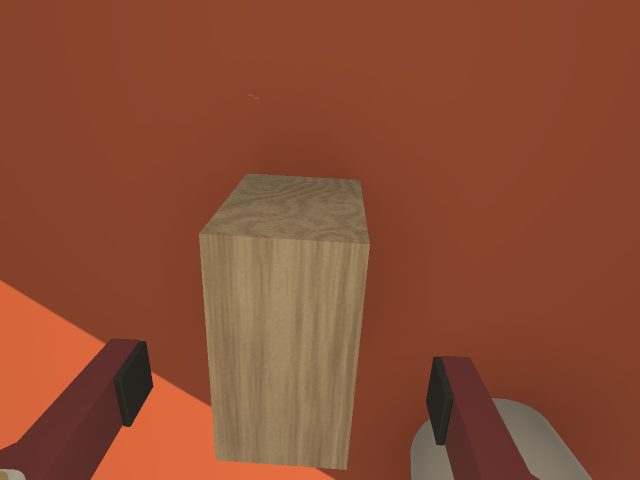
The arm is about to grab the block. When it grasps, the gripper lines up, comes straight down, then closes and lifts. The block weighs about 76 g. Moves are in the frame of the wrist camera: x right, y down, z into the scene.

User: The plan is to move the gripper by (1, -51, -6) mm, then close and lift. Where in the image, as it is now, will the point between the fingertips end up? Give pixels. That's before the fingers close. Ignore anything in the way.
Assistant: (292, 174)

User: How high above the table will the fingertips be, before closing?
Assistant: 29 mm

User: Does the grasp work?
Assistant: No
